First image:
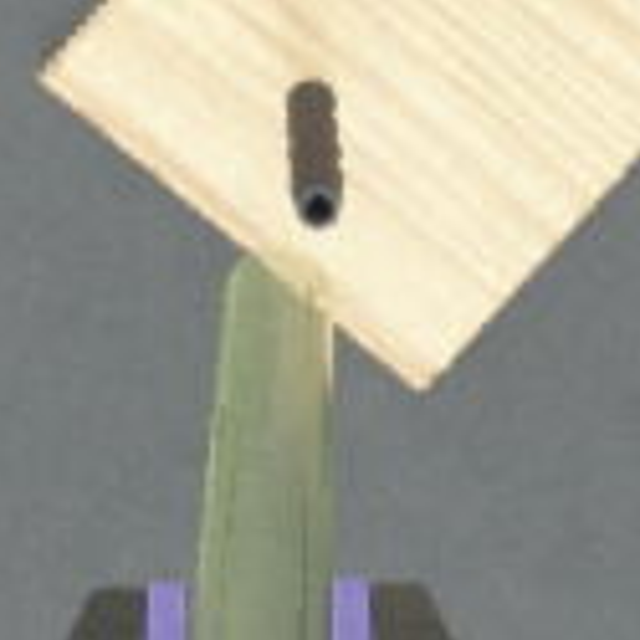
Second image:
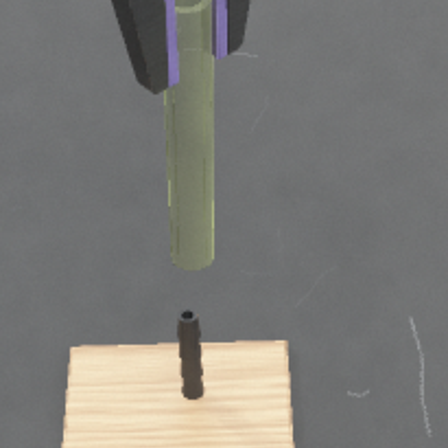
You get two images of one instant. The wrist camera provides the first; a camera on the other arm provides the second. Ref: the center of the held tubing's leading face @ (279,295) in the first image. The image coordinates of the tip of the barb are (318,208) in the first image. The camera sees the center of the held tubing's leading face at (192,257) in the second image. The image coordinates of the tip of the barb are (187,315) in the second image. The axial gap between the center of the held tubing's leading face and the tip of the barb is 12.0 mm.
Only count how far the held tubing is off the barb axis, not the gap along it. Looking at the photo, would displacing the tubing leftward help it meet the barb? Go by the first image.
No
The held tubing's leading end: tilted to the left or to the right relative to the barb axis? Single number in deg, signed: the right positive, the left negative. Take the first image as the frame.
2
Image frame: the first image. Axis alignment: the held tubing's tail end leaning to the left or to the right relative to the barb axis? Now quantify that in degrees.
2° left
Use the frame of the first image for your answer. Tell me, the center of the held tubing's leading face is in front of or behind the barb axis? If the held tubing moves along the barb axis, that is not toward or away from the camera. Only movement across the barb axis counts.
Behind
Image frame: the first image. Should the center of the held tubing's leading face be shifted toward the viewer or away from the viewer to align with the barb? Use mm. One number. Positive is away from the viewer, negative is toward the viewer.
-1.4
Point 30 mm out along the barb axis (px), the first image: (331,392)
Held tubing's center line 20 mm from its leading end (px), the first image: (272,430)
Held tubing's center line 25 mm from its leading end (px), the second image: (189,148)
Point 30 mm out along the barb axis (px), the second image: (179,195)
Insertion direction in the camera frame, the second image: [0.01, 0.60, 0.80]
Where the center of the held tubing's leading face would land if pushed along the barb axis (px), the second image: (195,302)
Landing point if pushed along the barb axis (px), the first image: (277,227)
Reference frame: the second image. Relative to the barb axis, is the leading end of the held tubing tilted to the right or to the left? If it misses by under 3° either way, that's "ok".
ok
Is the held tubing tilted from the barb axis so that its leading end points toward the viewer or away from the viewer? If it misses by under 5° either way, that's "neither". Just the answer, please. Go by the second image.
neither
